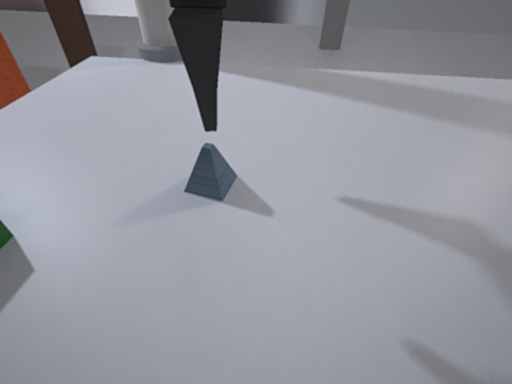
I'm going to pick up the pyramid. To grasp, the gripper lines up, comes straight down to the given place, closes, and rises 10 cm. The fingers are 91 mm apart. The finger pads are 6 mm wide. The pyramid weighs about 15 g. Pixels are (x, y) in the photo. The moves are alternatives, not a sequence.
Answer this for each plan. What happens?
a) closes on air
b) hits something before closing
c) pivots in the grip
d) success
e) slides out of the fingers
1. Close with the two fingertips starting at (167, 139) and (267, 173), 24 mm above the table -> d
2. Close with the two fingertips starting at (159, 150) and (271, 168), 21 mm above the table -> d
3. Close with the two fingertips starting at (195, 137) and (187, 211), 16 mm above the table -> e
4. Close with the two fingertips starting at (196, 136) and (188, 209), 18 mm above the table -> e
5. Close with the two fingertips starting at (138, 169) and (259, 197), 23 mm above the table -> a
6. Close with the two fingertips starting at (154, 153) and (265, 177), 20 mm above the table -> d
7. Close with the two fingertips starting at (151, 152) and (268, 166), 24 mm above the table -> d
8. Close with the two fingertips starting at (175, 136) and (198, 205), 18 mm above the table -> a
